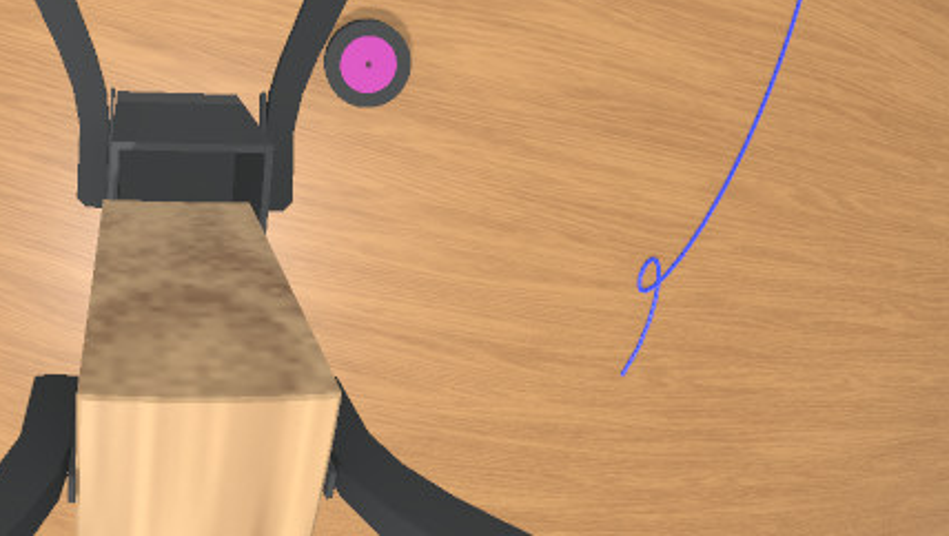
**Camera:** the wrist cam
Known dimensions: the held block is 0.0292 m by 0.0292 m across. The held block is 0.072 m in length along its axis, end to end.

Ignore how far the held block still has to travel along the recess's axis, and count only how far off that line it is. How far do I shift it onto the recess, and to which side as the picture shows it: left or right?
4.8 mm to the right
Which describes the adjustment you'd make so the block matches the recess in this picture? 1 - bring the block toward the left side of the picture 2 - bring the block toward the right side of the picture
2
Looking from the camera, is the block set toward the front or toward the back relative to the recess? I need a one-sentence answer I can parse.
It is set toward the back.
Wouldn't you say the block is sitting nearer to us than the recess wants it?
No
